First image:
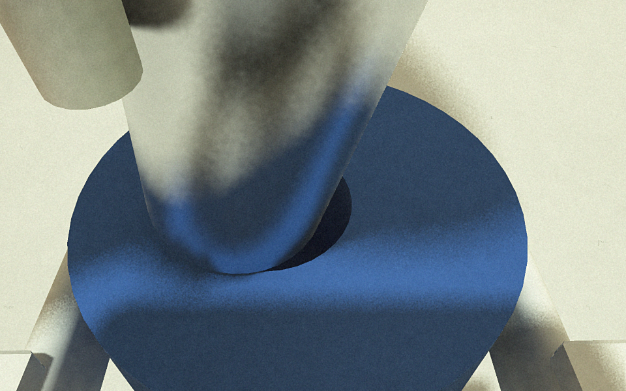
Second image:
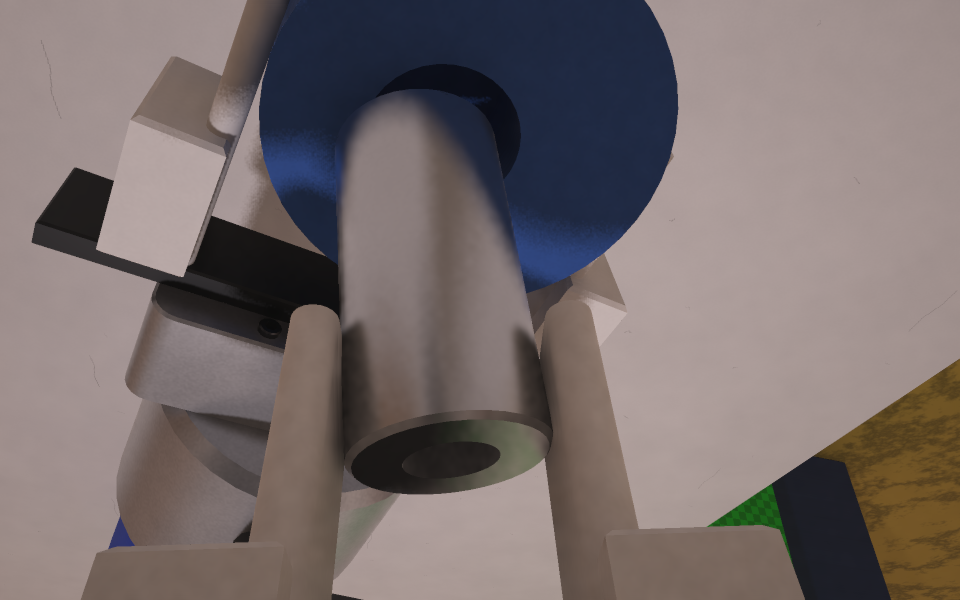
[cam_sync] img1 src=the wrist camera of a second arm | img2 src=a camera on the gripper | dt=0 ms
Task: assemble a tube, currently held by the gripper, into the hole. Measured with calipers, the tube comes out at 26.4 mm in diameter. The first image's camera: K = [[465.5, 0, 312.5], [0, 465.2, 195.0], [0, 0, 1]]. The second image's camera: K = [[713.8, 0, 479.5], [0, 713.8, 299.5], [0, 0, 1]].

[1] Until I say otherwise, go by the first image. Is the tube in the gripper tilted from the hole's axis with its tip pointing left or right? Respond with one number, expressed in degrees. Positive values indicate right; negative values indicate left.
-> -8
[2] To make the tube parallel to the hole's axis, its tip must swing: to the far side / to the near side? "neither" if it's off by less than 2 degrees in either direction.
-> near side
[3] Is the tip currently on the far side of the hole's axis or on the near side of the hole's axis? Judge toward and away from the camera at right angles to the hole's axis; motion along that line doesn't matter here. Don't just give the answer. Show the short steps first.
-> The first image: tip at (238,190), hole at (268,200)
The second image: tip at (416,152), hole at (442,140)
Let g be the gap along the axis, d the offset away from the first image's camera, and s the offset to the right in the first image
s ≈ -4.4 mm
In the first image it looks 1.9 mm out along the axis: 0.67 g + 0.74 d + 0.03 s = 1.9
In the second image it looks 1.5 mm out along the axis: 0.47 g - 0.81 d + 0.35 s = 1.5
Solving: g = 4.4 mm, d = -1.2 mm
Final answer: near side
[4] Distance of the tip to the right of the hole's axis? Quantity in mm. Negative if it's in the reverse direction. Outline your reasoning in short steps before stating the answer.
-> Tip at (238,190), hole at (268,200)
Gap along the axis ≈ 4.4 mm
Pushed straight in, it lands at (241,209)
Its miss has a component of 27.9 px left
Scale that way ≈ 6.33 px/mm
Offset = 27.9 / 6.33 = 4.4 mm
Final answer: -4.4
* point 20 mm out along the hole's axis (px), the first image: (259,97)
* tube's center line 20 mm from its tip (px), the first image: (248,104)
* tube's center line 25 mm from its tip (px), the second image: (430,275)
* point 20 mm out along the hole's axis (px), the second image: (448,204)
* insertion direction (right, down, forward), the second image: [-0.09, -0.65, 0.76]
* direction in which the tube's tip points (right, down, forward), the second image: [-0.13, -0.83, 0.54]
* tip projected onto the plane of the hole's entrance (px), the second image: (415,139)
